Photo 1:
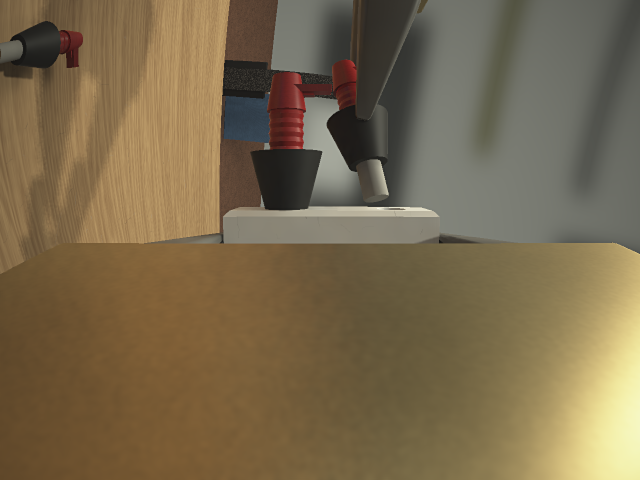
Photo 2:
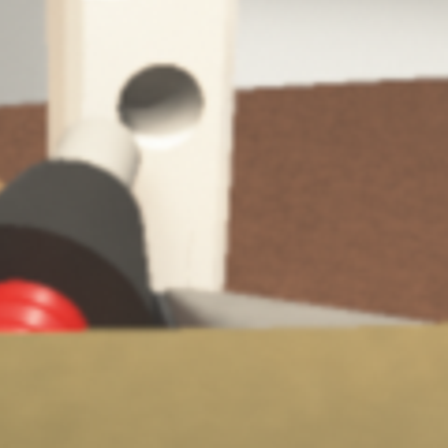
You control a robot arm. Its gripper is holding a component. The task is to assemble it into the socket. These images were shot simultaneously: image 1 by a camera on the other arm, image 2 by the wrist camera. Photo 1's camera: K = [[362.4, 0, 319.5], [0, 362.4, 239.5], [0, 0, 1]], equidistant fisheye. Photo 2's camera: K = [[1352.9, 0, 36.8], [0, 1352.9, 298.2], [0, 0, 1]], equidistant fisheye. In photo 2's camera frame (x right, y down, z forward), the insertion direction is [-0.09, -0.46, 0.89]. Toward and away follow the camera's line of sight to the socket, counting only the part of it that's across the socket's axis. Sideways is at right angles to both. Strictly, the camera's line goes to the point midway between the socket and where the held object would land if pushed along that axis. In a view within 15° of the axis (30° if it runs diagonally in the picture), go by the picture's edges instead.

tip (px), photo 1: (376, 198)
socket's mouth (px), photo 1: (391, 208)
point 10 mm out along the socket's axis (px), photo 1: (391, 183)
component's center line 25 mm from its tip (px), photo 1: (363, 143)
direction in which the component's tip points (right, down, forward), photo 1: [0.18, 0.97, -0.17]
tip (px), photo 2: (101, 151)
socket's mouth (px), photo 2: (160, 105)
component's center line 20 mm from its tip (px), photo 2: (64, 241)
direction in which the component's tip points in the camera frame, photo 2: [0.24, -0.60, 0.76]
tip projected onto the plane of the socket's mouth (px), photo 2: (97, 141)
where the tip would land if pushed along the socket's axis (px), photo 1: (376, 207)
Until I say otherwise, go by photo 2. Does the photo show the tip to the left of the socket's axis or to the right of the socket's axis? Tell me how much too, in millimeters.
9.3 mm left
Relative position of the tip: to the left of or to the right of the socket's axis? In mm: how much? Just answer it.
9.3 mm left
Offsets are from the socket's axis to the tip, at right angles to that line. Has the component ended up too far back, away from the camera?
Yes
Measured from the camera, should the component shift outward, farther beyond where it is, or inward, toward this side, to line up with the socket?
Inward
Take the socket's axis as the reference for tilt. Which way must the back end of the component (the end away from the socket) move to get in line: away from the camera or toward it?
Toward it
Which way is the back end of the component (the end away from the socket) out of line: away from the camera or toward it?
Away from the camera
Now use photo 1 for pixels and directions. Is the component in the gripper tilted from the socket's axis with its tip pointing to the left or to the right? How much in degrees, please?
14 degrees right
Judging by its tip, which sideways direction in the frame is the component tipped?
Right
